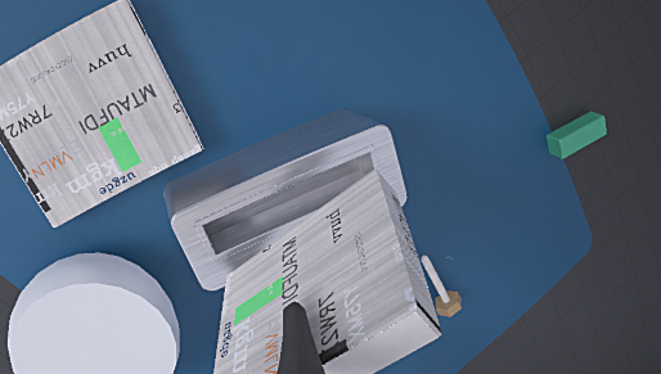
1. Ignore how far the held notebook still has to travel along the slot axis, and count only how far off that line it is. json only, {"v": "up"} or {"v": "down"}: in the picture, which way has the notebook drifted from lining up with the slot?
{"v": "down"}

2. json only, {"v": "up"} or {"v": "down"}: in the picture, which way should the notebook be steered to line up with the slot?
{"v": "up"}

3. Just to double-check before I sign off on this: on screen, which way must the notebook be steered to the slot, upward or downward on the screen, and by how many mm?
Upward, 7.4 mm

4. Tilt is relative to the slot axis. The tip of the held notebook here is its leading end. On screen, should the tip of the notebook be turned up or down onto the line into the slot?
down

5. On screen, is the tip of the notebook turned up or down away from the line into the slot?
up

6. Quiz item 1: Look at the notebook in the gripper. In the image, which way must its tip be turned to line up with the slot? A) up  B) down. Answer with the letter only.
B

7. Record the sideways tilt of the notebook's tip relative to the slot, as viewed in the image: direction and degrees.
Right, 15°

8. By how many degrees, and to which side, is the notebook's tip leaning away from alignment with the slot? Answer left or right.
15 degrees, right

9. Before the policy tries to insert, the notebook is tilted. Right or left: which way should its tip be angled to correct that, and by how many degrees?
Left, 15 degrees

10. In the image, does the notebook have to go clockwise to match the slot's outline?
Yes.

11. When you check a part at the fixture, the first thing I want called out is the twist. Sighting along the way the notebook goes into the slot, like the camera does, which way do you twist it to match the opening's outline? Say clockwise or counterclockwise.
clockwise
